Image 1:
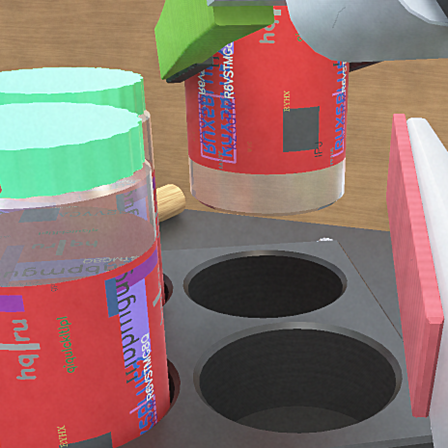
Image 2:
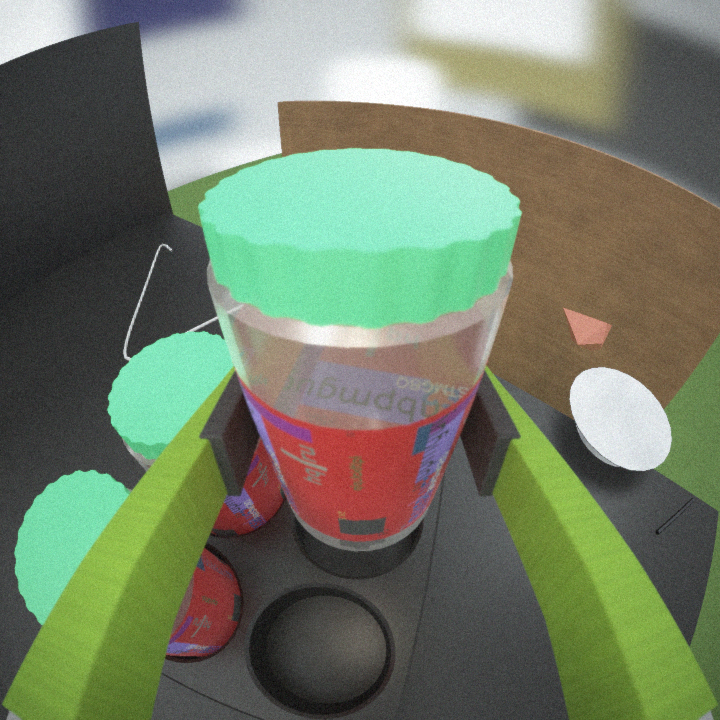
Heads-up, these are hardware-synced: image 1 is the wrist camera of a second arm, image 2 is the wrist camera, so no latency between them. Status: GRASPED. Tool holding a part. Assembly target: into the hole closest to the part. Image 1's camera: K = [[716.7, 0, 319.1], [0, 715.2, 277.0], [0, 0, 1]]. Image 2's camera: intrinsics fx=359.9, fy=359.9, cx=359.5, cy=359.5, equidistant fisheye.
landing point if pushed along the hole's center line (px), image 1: (269, 279)
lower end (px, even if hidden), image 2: (360, 483)
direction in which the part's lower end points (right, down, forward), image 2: [0.00, 0.70, 0.71]
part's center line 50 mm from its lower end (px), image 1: (267, 69)
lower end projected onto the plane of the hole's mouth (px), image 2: (360, 513)
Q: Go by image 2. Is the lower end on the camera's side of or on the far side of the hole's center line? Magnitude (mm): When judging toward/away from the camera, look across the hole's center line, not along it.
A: far side, 0.6 mm
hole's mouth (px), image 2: (357, 514)
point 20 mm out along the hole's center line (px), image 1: (265, 238)
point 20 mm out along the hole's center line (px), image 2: (356, 501)
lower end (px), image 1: (268, 192)
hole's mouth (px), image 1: (265, 280)
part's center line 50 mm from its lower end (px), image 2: (360, 417)
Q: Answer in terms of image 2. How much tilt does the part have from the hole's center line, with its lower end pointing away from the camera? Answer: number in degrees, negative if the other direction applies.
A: 0.2
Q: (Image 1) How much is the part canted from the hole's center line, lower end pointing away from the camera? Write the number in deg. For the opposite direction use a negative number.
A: 0.1
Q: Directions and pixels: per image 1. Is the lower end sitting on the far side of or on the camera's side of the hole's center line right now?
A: far side
